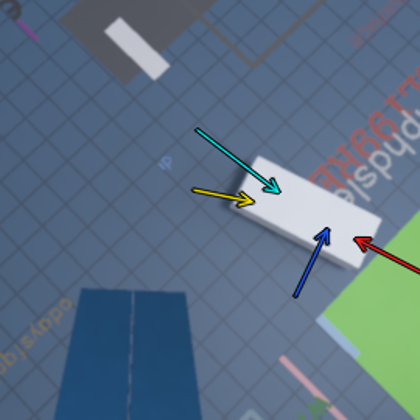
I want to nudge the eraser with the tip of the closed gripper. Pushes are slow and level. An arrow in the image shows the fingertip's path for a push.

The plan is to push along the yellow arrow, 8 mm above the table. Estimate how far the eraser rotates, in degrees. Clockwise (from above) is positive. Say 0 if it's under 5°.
0
